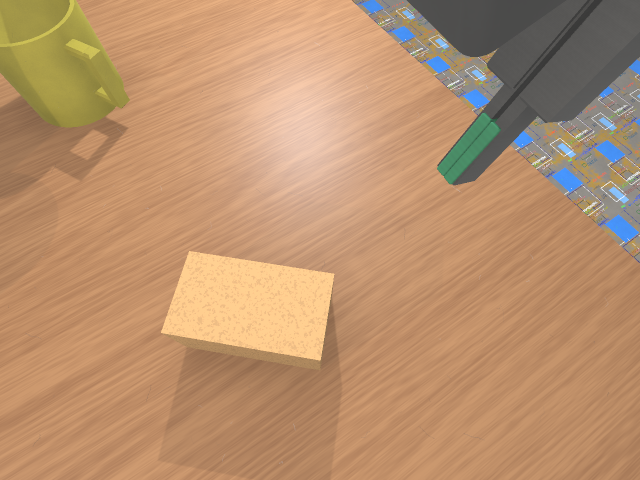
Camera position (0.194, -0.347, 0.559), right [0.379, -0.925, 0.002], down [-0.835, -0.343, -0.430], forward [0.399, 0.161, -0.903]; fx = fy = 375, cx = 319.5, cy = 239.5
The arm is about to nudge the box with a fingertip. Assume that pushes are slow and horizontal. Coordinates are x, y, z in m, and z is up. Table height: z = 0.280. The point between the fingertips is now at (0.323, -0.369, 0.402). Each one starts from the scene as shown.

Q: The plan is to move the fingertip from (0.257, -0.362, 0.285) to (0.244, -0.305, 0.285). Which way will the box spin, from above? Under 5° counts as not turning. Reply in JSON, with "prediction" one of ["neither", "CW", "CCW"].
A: {"prediction": "neither"}

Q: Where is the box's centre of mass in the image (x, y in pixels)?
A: (256, 312)

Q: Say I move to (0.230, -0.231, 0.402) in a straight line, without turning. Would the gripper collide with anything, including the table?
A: No
